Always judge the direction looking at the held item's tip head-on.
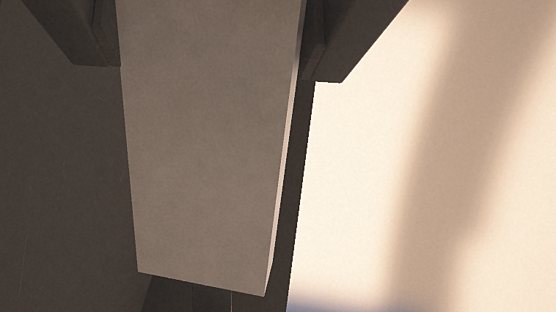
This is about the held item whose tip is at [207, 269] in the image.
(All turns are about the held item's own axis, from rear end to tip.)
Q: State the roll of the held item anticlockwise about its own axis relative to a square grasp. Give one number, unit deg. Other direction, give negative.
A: 16
